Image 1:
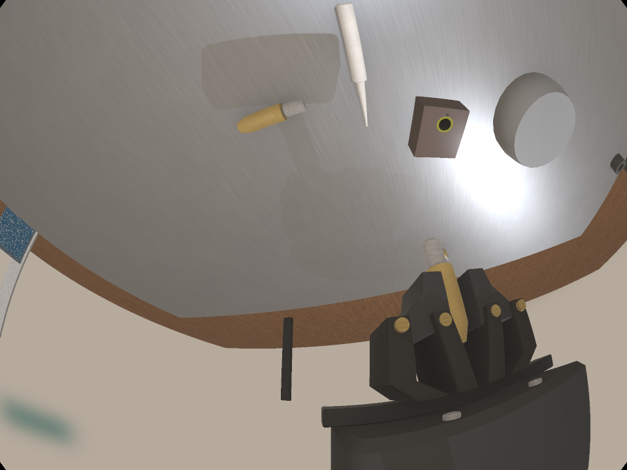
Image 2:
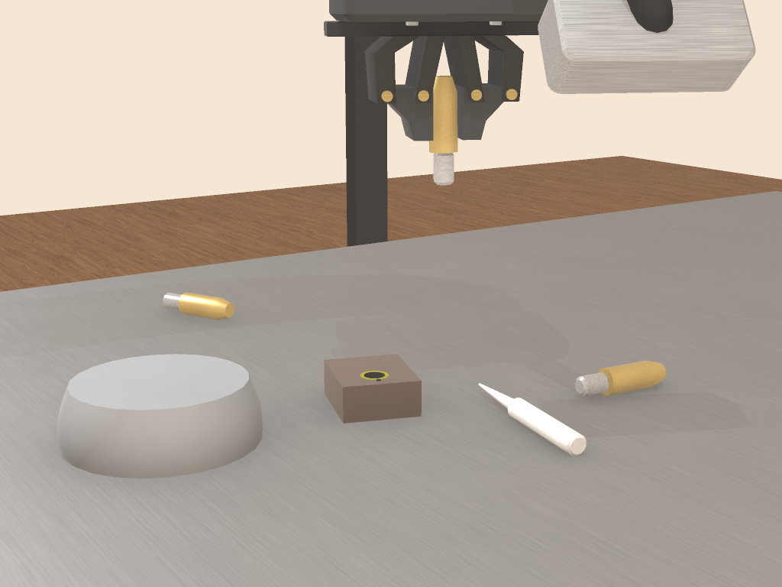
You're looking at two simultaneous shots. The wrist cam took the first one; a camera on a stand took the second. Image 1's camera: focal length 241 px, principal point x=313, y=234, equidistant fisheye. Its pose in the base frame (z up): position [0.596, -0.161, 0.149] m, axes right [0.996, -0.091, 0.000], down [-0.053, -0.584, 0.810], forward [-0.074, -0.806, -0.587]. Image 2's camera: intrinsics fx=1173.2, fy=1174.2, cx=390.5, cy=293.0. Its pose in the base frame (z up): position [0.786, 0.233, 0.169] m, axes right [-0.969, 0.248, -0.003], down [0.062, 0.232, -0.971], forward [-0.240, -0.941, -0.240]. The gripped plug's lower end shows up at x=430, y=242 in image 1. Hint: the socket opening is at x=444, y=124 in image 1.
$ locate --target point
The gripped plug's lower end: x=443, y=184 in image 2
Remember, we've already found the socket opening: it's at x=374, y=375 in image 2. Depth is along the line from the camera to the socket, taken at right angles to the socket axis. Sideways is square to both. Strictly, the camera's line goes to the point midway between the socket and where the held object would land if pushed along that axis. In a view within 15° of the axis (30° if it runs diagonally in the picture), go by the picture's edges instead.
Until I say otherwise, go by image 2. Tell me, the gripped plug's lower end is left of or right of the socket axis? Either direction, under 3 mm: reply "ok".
Right
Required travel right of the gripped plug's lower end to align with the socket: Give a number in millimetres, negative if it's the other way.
-29.6
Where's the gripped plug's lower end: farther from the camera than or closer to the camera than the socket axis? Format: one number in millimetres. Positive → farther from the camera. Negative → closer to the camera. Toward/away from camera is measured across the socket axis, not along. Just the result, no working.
24.5
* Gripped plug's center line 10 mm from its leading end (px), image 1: x=436, y=261
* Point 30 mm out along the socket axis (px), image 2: x=374, y=306
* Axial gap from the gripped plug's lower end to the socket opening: 78.1 mm
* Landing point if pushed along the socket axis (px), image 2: x=442, y=358
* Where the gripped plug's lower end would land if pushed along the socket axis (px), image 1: x=392, y=142
